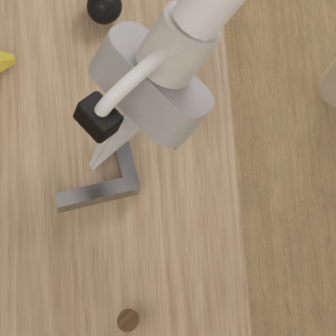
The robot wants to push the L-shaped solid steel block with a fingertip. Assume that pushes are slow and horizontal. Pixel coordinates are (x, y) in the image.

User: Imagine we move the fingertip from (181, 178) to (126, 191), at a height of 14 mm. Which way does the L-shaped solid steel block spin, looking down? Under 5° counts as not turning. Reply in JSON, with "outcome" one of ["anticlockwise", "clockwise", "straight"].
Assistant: {"outcome": "clockwise"}

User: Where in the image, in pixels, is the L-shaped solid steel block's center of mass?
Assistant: (107, 176)

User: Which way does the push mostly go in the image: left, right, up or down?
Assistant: left
